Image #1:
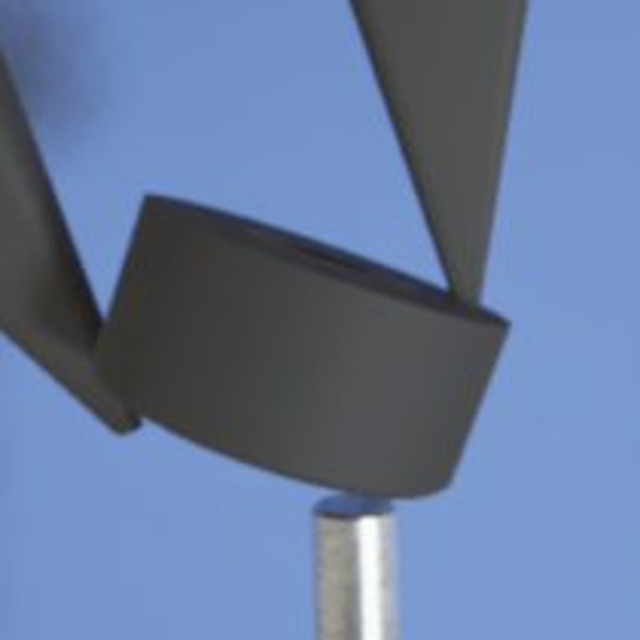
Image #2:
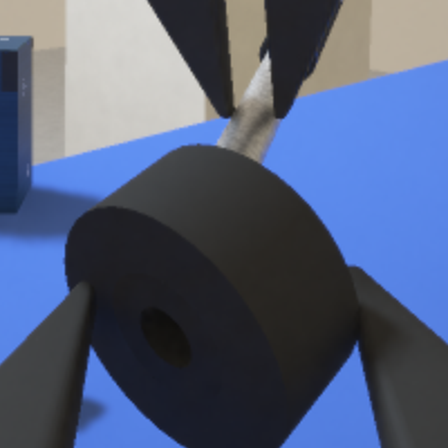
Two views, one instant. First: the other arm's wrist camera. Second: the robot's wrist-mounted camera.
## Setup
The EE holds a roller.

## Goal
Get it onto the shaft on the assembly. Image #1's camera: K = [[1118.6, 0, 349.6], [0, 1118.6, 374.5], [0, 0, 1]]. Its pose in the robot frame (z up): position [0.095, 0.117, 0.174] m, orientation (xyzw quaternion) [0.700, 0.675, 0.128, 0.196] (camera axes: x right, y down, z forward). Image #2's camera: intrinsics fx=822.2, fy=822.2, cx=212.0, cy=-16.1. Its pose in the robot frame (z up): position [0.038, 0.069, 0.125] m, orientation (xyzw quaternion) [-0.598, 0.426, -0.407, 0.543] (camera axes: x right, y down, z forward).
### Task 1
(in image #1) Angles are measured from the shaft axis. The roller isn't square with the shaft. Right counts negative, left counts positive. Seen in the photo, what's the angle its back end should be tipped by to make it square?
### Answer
20.9°
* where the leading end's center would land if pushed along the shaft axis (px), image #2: (259, 225)
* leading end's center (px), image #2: (245, 260)
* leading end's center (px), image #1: (273, 422)
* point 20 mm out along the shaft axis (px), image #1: (347, 301)
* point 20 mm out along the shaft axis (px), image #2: (163, 305)
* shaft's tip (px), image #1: (353, 502)

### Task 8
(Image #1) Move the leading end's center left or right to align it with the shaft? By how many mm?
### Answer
8 mm right

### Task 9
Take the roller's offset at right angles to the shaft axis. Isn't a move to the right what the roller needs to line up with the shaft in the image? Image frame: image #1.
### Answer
Yes
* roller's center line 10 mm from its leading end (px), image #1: (305, 328)
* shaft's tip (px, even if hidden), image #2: (209, 213)

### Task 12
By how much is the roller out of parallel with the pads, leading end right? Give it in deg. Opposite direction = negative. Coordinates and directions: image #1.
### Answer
-39.1
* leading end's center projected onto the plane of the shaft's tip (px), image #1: (276, 500)

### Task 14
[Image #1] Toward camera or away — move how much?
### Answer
2 mm toward the camera.

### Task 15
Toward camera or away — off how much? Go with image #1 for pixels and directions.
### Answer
2 mm away from the camera.

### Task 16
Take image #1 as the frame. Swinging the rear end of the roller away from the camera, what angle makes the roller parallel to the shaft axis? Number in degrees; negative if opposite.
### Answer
2.2

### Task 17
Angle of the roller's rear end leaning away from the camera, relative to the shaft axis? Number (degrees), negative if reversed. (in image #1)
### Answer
-2.2

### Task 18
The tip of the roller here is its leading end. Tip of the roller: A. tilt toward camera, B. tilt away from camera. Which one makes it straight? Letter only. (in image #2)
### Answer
B

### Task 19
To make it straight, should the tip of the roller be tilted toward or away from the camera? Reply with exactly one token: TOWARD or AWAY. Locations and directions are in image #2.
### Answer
AWAY
